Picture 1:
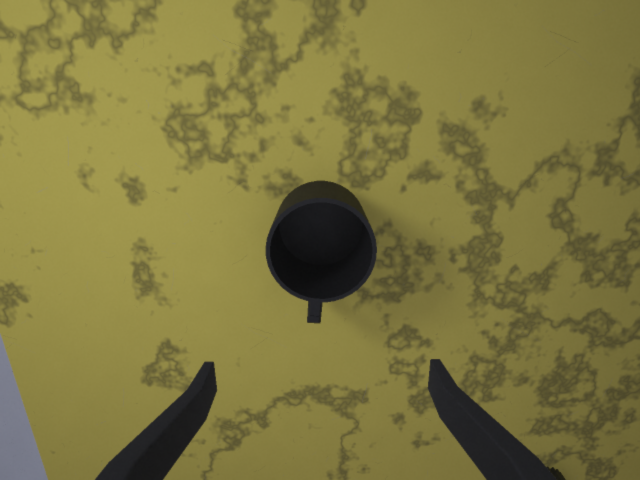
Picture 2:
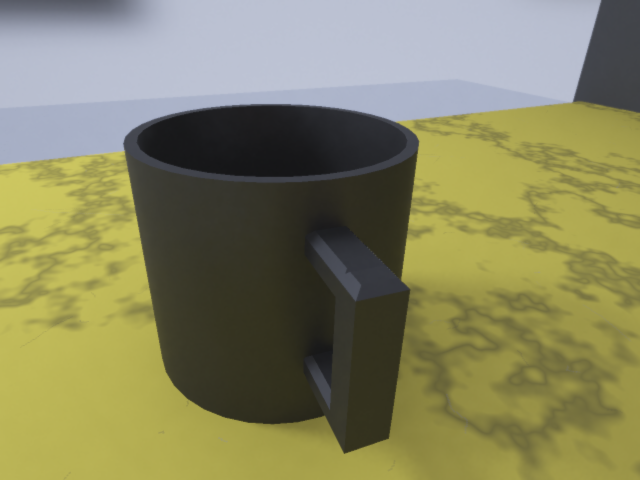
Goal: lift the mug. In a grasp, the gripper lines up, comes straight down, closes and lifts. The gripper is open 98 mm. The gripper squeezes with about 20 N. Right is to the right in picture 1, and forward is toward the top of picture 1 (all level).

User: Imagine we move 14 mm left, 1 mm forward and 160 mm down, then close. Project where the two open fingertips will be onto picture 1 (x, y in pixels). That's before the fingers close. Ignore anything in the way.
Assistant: (246, 253) and (361, 252)

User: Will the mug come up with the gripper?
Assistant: No
